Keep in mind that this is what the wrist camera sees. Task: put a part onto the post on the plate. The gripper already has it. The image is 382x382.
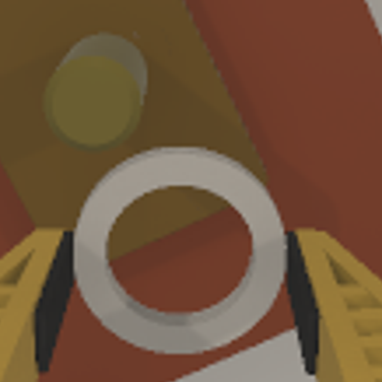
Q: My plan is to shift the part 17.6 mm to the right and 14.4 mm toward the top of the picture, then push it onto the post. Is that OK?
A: No. That move goes the wrong way. Move the part 17.6 mm to the left and 14.4 mm toward the top of the picture. Then guide it straight on.

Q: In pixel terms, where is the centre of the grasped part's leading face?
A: (179, 246)

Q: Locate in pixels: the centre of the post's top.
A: (91, 106)

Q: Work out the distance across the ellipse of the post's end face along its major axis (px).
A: 80

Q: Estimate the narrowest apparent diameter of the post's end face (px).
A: 77

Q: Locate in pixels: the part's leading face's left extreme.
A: (75, 247)

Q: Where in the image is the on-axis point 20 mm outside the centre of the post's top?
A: (82, 128)

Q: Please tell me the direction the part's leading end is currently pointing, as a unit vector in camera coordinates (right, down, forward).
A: [-0.03, -0.23, 0.97]

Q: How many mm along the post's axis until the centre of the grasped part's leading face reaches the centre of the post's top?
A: Unclear from nearly end-on: roughly 34 to 56 mm. A look from the side would settle it.

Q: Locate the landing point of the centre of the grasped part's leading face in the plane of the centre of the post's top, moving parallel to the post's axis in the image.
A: (179, 175)
